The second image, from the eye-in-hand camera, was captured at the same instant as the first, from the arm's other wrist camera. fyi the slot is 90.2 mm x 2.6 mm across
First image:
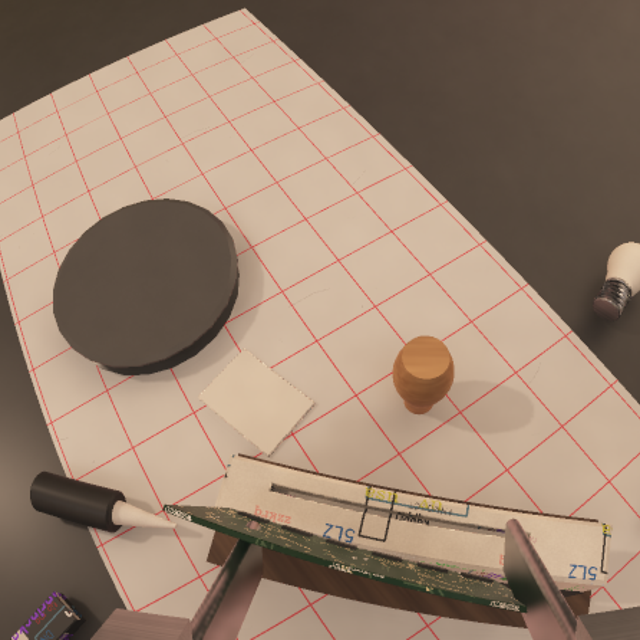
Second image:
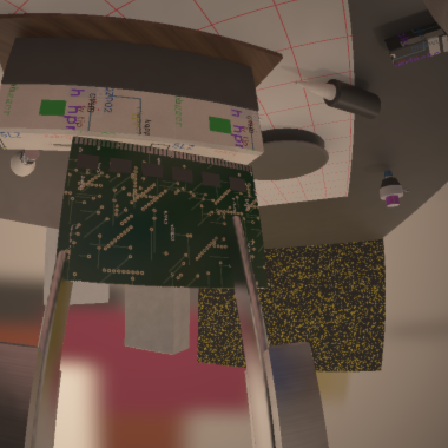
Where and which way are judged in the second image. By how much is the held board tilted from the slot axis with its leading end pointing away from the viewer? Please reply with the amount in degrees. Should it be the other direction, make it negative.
11
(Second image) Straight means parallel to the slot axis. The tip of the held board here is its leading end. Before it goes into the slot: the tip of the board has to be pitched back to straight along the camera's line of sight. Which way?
Toward the lens
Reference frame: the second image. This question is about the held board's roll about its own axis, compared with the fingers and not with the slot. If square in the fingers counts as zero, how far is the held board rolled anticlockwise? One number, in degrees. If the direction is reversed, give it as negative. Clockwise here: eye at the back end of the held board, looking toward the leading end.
-16
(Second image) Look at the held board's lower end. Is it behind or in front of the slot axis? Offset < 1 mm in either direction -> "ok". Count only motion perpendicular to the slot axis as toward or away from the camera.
in front
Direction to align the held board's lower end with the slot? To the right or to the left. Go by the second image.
left
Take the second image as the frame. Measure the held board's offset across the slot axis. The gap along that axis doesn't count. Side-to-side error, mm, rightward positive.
13.2 mm
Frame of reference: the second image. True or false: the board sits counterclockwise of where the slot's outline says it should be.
False.
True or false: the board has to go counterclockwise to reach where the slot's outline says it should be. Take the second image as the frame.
True.
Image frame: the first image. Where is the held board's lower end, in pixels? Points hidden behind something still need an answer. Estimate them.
(359, 550)
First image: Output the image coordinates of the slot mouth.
(399, 515)
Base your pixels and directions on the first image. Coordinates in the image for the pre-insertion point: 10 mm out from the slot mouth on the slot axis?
(400, 509)
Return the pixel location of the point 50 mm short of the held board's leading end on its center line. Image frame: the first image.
(351, 564)
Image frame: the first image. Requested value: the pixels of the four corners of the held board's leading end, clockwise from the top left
(236, 509), (487, 577), (486, 582), (235, 514)
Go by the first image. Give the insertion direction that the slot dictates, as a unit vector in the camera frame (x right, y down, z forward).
[0.00, 0.56, 0.83]
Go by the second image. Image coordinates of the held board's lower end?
(169, 150)
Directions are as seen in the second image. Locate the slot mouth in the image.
(142, 151)
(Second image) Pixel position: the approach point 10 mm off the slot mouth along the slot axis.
(141, 169)
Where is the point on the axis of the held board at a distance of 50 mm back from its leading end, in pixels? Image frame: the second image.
(172, 255)
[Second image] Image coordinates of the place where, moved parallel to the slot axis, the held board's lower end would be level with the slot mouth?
(169, 140)
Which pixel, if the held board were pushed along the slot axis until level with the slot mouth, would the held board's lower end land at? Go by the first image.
(360, 552)
